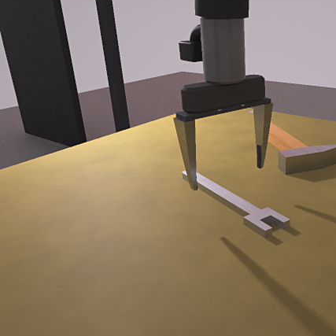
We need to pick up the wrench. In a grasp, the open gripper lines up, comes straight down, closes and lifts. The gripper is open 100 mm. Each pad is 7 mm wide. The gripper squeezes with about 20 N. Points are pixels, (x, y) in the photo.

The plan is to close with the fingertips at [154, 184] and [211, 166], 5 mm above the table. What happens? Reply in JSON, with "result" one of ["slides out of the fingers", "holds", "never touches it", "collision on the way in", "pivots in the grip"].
{"result": "pivots in the grip"}
